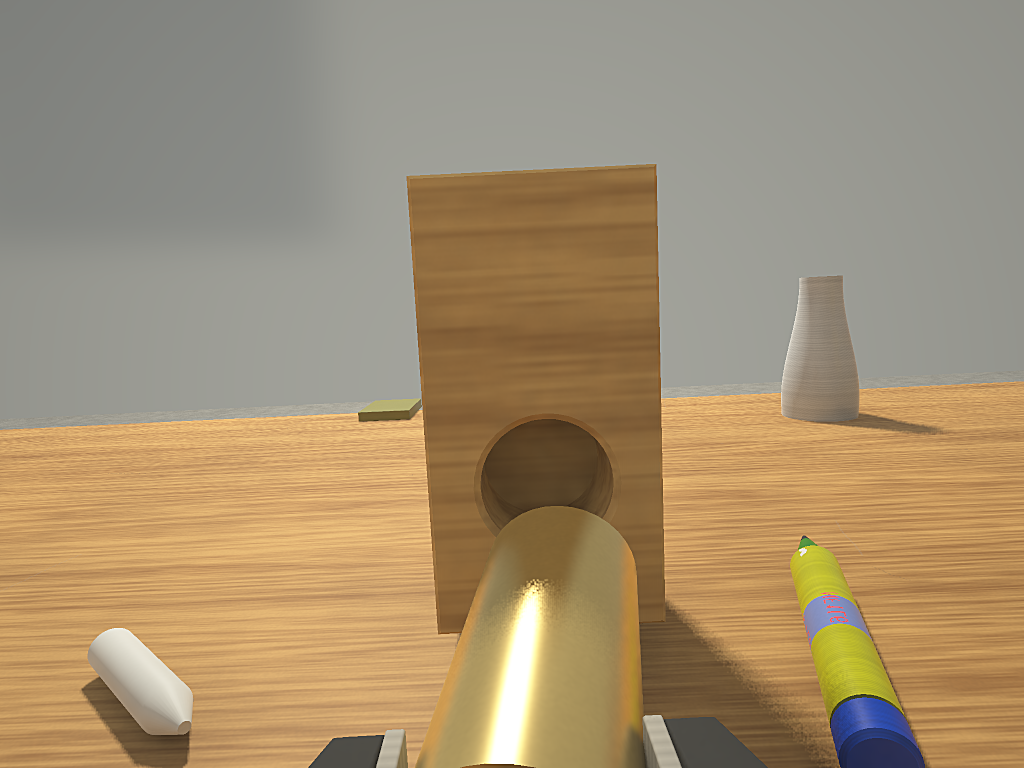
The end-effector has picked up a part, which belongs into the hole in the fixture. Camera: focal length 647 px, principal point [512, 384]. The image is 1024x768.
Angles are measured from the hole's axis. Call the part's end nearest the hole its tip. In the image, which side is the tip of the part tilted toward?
Right
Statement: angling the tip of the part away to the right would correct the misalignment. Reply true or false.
false
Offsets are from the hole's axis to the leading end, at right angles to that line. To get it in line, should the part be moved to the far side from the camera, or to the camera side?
To the camera side, 8.0 mm.
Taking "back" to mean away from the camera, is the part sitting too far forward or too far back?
too far back
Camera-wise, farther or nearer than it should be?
Farther
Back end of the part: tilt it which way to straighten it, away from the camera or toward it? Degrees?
Toward the camera, 7.1°
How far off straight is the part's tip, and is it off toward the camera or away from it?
7.1°, toward the camera
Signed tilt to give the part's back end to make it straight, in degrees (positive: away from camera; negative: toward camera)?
-7.1°
